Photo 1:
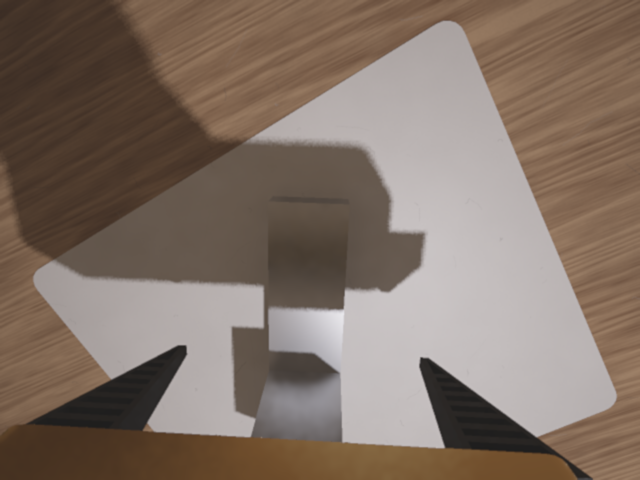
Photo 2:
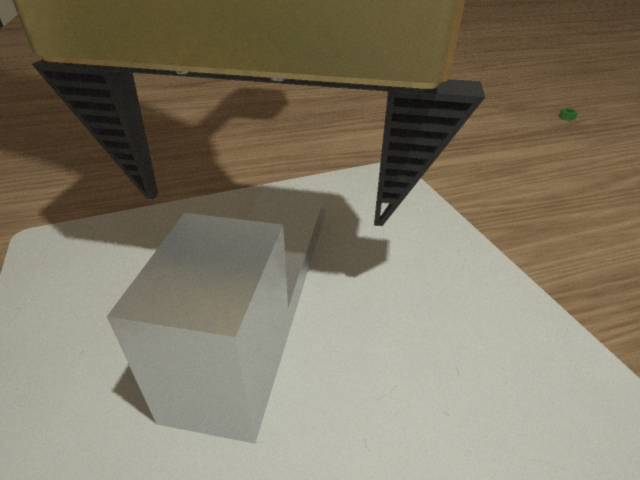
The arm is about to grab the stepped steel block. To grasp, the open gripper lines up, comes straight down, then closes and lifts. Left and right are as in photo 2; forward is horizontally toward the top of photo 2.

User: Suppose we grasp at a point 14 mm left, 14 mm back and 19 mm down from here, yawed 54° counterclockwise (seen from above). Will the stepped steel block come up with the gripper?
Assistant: No
